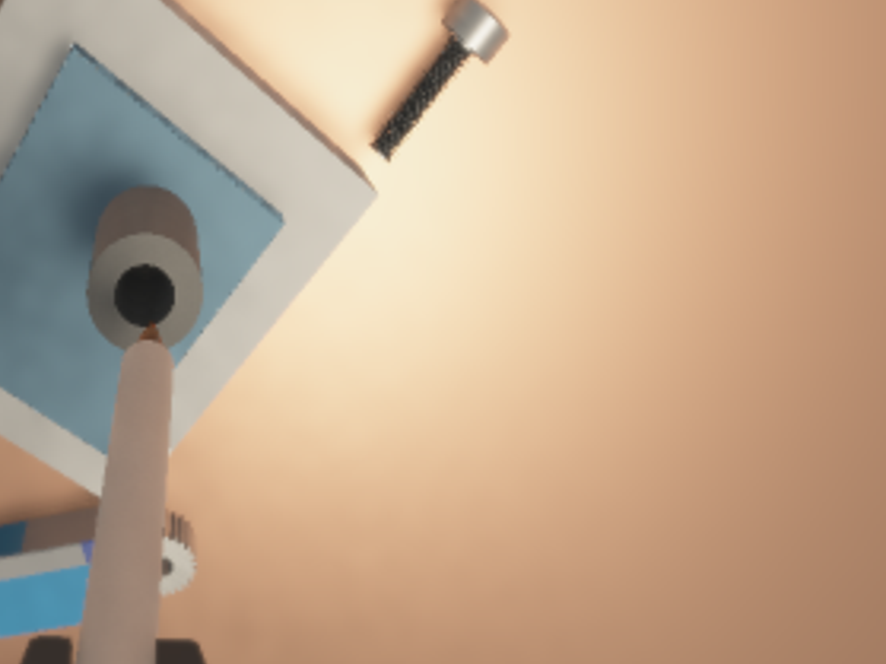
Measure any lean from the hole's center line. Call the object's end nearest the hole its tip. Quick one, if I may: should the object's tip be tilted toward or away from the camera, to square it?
Away
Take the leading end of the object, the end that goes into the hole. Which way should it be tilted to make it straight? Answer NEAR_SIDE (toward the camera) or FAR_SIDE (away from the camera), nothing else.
FAR_SIDE
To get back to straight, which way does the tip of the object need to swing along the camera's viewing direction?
Away from the camera
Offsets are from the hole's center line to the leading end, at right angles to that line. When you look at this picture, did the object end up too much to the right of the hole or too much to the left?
right
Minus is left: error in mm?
1.8 mm
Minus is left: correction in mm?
-1.8 mm
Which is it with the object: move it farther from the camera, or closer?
Move it closer to the camera, 5.0 mm.
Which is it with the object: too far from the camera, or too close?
Too far from the camera, 5.0 mm.
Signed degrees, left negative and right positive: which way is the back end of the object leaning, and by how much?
-2°
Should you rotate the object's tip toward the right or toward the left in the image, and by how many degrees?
Toward the left, 2°
